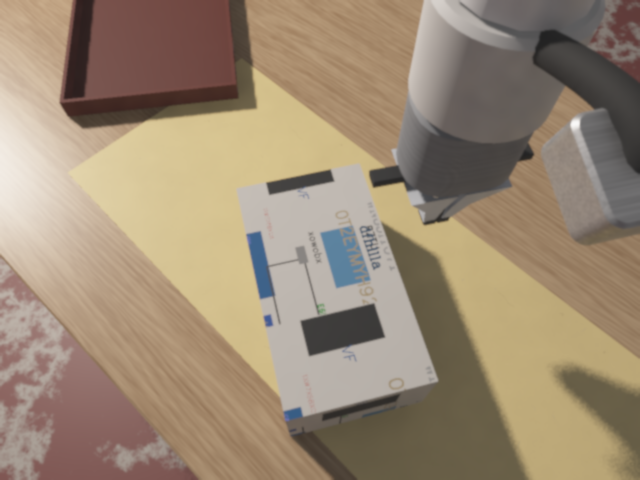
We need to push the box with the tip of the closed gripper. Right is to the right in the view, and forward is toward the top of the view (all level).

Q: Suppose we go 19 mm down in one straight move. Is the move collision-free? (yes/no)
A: yes
